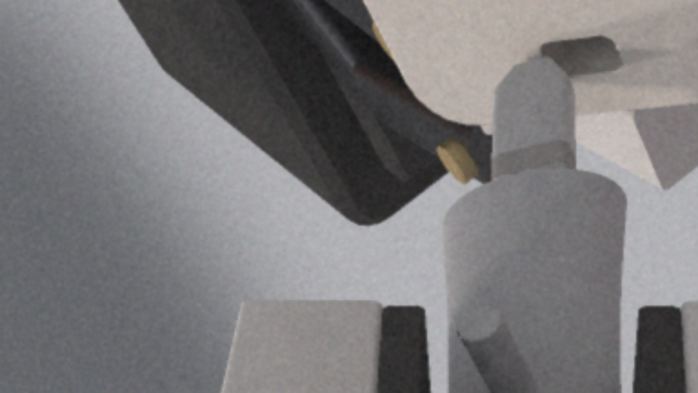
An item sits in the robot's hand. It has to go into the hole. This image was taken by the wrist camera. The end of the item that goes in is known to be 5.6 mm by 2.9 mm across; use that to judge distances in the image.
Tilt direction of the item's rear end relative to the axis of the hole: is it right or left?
Right

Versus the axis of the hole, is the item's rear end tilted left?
No

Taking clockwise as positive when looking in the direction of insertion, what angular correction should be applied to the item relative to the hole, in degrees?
-3°

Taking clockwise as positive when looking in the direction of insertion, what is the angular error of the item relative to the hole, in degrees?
3°

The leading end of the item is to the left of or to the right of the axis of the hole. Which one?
Left

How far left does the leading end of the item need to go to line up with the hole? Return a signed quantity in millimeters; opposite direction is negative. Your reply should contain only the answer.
-2.8

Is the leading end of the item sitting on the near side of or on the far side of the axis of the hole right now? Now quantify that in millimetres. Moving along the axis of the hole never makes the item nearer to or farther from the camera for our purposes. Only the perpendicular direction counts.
2.3 mm to the far side

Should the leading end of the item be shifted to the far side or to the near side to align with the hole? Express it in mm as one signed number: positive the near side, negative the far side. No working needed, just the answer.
2.3

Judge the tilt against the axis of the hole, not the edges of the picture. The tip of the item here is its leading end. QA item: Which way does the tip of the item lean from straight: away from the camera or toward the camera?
The tip leans 5° away from the camera.

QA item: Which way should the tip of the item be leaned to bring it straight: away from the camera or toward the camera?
The tip should be leaned 5° toward the camera.
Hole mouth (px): x=580, y=57
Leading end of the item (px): x=534, y=68
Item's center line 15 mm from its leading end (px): x=533, y=219
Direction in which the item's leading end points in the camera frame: [0.00, -0.81, 0.59]
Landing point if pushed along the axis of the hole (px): x=536, y=63
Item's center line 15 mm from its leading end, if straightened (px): x=471, y=214
